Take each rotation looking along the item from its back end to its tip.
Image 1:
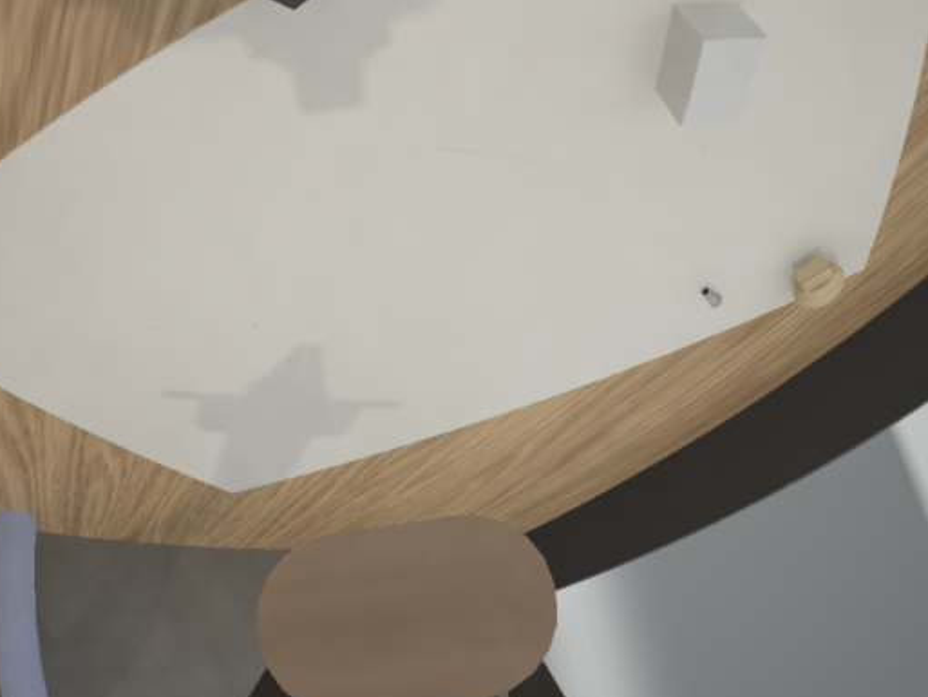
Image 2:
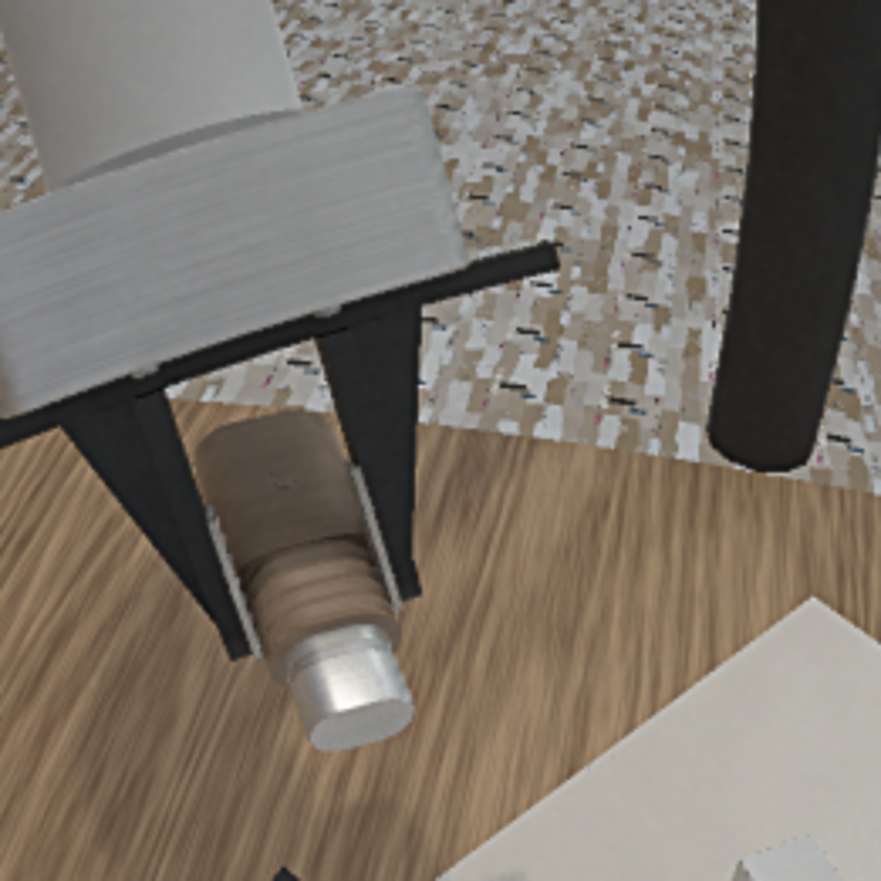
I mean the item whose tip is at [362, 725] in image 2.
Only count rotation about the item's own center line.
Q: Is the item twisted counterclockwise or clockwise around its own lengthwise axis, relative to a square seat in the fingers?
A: counterclockwise
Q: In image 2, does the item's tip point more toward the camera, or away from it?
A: toward
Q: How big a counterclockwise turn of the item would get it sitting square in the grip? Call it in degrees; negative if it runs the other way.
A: -9
